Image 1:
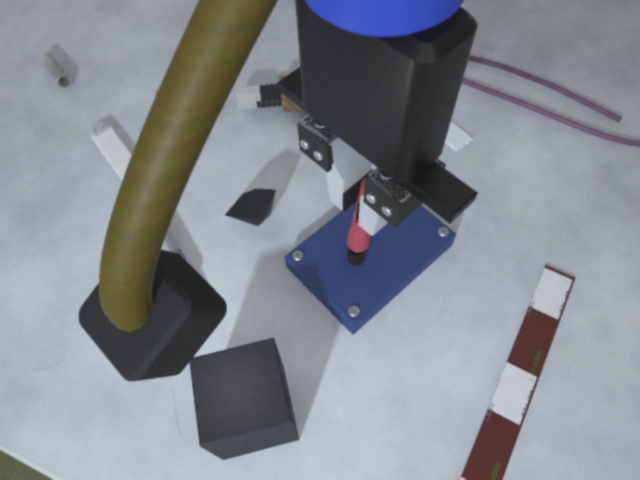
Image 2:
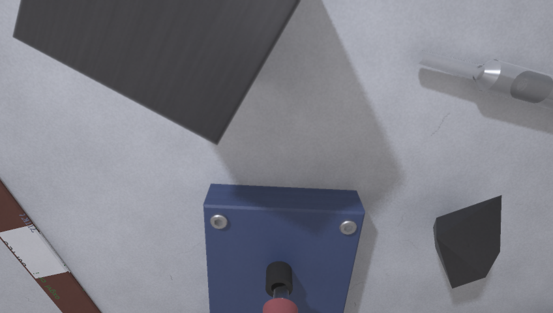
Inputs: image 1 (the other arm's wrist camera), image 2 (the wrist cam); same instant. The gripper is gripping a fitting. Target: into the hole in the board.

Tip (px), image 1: (356, 248)
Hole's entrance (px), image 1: (356, 250)
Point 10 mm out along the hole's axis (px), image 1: (357, 241)
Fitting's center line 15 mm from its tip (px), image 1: (359, 235)
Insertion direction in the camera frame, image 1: [0.03, 0.49, 0.87]
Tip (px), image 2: (281, 291)
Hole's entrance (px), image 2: (279, 288)
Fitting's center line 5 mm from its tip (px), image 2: (280, 303)
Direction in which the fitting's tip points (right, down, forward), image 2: [0.05, -0.46, 0.89]
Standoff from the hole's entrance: 0.0003 m
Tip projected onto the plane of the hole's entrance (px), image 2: (281, 290)
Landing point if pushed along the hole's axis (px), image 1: (356, 248)
